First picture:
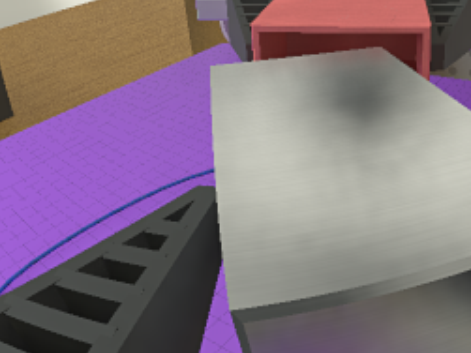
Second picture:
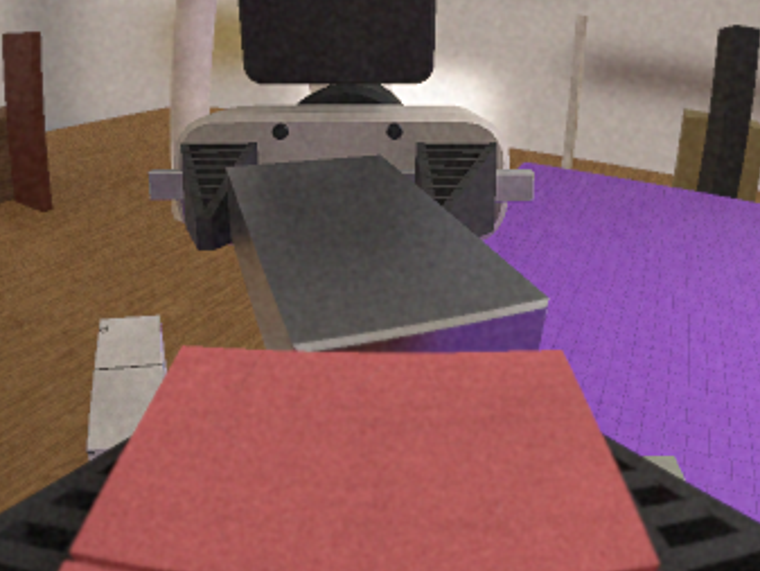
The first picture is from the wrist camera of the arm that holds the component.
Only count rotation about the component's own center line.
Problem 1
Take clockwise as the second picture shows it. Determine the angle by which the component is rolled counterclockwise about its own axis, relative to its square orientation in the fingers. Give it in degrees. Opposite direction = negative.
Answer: -2
